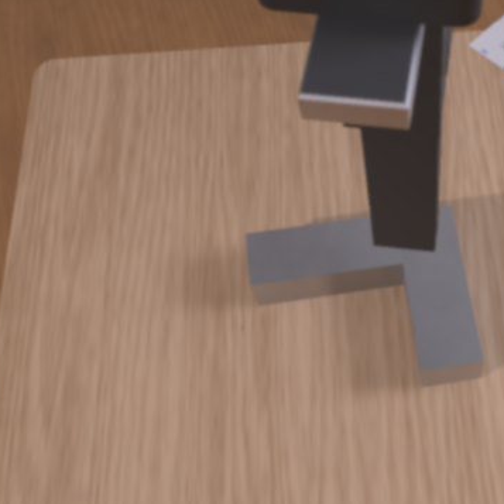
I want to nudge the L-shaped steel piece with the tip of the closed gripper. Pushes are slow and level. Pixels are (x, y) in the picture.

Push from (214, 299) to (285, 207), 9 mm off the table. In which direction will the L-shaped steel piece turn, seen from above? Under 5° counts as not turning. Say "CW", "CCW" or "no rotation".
CW
